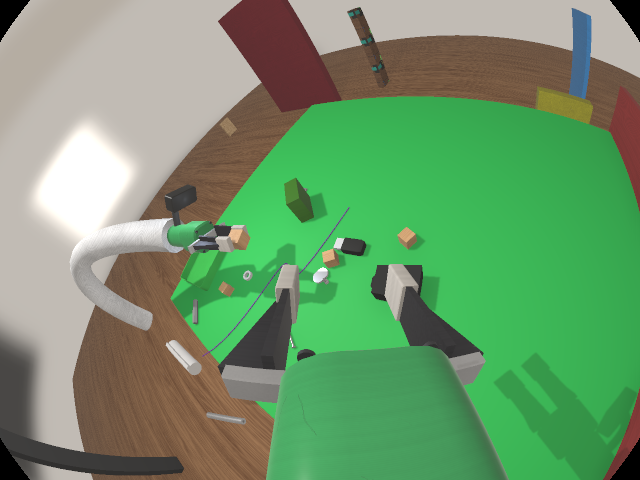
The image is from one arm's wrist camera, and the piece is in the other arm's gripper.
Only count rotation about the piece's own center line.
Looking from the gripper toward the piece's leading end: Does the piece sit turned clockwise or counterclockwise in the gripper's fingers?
clockwise

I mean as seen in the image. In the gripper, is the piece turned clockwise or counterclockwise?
counterclockwise

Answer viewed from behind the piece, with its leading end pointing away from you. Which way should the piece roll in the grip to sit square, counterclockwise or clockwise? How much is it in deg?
counterclockwise, 31°

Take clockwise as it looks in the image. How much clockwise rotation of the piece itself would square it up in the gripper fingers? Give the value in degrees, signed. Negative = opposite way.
31
